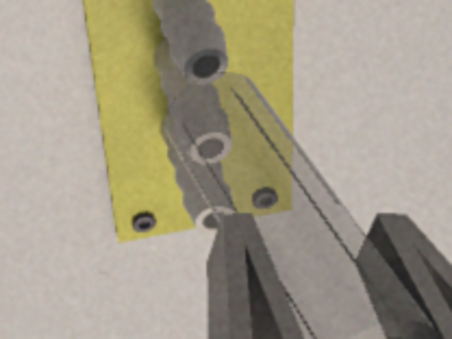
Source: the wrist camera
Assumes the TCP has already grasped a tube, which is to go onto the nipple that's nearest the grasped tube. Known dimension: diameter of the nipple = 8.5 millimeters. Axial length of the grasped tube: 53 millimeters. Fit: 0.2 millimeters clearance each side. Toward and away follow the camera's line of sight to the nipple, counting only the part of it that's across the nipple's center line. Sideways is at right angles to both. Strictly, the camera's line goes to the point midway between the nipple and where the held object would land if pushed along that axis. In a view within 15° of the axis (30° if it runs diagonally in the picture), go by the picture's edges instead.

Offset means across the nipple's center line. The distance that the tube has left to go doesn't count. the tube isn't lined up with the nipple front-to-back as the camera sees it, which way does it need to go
forward, toward the camera
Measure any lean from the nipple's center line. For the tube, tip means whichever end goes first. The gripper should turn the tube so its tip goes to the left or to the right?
So the tip goes to the right.
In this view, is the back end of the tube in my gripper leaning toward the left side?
No
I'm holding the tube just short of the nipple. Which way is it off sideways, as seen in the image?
Left.
